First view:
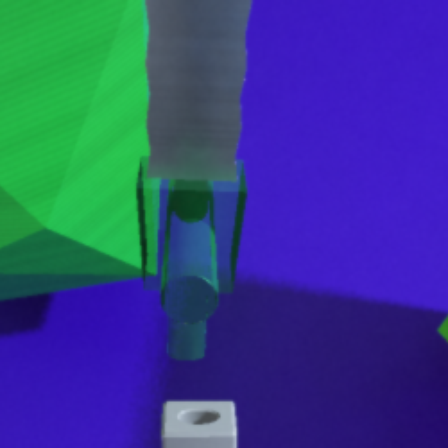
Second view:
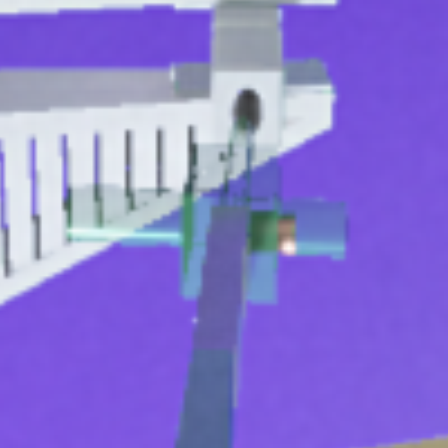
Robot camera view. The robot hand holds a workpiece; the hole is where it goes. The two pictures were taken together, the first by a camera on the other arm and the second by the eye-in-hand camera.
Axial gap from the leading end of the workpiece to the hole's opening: 8.6 mm
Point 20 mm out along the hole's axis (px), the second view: (253, 209)
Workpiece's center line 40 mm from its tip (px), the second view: (210, 415)
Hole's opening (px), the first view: (198, 416)
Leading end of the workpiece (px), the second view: (242, 137)
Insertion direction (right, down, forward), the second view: [0.00, -0.53, 0.85]
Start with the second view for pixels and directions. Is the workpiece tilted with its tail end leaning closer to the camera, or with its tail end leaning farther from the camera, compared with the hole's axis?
Farther
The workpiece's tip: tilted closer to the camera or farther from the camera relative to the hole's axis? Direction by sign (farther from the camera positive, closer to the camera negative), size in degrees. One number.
-3
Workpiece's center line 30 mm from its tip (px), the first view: (197, 19)
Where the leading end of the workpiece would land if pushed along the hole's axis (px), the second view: (240, 98)
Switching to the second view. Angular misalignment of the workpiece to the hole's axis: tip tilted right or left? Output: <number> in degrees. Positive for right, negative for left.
4
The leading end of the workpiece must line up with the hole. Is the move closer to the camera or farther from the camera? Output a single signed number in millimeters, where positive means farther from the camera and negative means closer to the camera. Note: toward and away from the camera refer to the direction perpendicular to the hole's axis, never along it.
1.3
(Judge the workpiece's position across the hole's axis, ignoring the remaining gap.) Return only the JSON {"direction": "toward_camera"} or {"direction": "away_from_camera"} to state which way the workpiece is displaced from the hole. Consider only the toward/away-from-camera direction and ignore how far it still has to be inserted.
{"direction": "toward_camera"}
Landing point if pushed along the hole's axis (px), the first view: (187, 420)
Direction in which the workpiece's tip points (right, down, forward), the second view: [0.07, -0.57, 0.82]
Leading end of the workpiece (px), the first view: (185, 354)
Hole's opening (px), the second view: (248, 111)
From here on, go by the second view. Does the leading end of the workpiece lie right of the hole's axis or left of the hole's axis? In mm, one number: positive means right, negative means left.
-0.6
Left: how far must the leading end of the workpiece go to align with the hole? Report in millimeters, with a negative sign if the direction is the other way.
-0.6
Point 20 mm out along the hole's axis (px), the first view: (196, 247)
